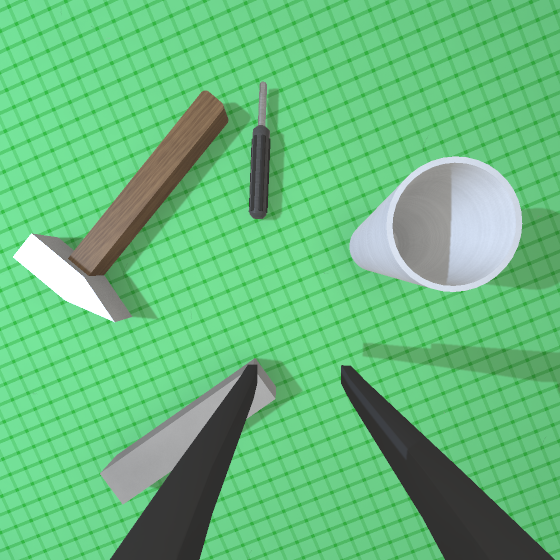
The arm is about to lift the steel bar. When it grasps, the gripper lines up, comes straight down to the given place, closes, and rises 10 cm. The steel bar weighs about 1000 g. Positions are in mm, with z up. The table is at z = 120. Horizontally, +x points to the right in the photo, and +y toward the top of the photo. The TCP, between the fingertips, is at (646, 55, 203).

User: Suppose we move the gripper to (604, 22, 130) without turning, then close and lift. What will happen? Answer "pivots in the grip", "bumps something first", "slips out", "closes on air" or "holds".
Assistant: slips out

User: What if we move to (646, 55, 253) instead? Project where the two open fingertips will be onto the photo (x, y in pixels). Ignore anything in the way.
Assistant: (245, 419) and (366, 420)

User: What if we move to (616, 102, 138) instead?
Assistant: (230, 290) and (290, 291)

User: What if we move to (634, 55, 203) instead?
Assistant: (238, 373) and (321, 373)
